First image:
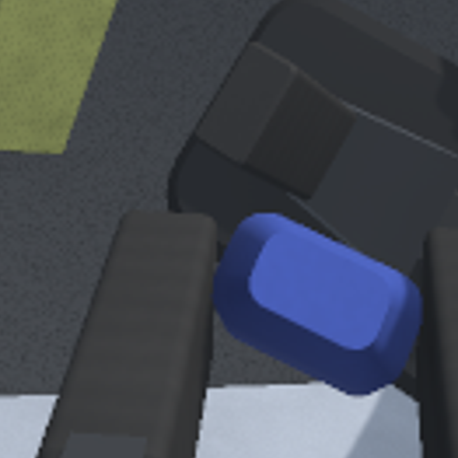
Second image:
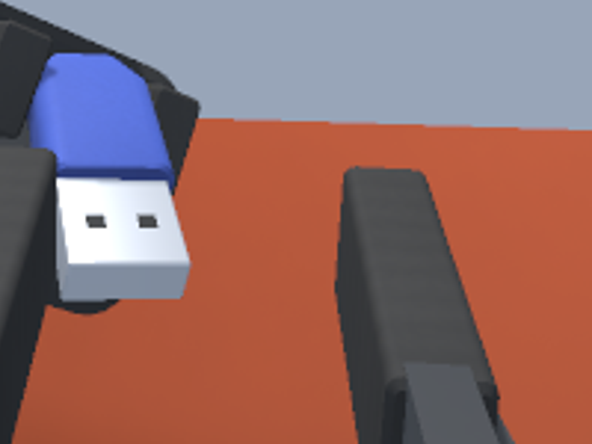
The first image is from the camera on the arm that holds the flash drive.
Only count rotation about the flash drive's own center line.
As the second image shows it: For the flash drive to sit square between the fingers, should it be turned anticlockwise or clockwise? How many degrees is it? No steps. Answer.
Clockwise, 21°
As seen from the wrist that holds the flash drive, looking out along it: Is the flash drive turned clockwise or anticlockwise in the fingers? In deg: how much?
Clockwise, 21°
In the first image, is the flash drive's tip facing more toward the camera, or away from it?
Away
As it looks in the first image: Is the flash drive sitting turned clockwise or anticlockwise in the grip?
Clockwise
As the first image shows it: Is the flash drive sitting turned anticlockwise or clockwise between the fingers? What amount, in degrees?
Clockwise, 21°
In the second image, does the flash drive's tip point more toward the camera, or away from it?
Toward
